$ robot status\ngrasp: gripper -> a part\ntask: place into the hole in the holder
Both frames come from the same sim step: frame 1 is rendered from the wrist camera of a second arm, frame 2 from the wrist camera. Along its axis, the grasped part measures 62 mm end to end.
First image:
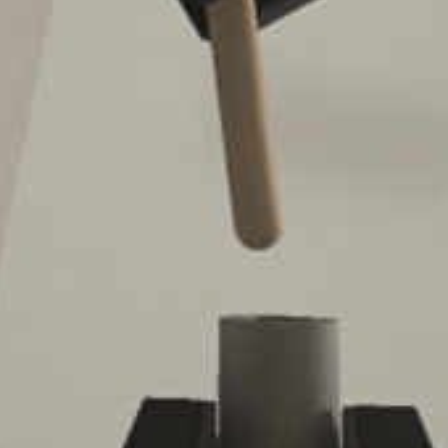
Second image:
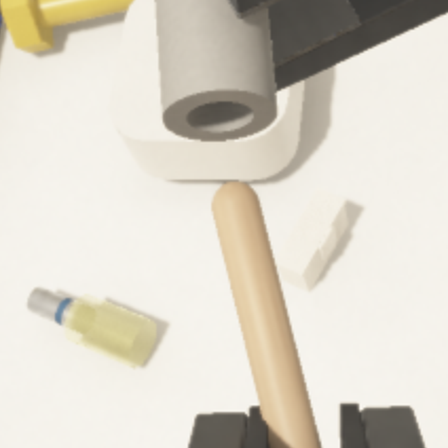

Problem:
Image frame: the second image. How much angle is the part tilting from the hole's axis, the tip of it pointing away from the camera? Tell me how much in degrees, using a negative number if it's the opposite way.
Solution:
-8

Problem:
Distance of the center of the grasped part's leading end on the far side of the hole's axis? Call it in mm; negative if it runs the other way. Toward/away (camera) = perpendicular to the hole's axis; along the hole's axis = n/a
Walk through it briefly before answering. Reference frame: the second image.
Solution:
The second image: tip at [230, 183], hole at [220, 117]
The first image: tip at [261, 250], hole at [278, 318]
Let g be the gap along the axis, d the offset away from the second image's camera, and s the offset to the right in the second image
s ≈ 0.5 mm
In the second image it looks 7.1 mm out along the axis: 0.9 g + 0.44 d = 7.1
In the first image it looks -1.9 mm across the axis (right is positive): -1.0 d - 0.05 s = -1.9
Solving: g = 7.0 mm, d = 1.9 mm
=> 1.9

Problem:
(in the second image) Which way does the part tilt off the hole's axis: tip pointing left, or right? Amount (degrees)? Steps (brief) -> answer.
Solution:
Tip at [230, 183]
20 mm back along its center line: [275, 364]
If it were straight, that would be at [245, 365]
The difference has a component of 30.7 px right
At about 9.7 px/mm, that's 30.7 / 9.7 = 3.2 mm
Its back end leans asin(3.2 / 20) = 9° that way, so its tip points left
=> left, 9°

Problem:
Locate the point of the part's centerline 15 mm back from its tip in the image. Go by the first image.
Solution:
[243, 110]

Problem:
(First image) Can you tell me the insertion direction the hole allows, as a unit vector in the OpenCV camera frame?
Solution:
[-0.02, 0.97, -0.23]

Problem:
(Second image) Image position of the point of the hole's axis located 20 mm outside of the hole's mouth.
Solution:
[234, 295]

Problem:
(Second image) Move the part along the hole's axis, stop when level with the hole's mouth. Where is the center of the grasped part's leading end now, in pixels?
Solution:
[225, 124]

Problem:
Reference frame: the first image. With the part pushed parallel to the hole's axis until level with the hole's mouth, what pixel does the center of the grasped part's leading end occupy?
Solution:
[260, 318]

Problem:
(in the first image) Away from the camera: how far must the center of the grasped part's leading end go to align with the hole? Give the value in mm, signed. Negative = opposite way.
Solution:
0.4

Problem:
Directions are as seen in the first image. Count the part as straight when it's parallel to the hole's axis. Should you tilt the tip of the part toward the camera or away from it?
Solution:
toward

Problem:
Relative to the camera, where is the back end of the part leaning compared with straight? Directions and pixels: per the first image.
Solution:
Toward the camera
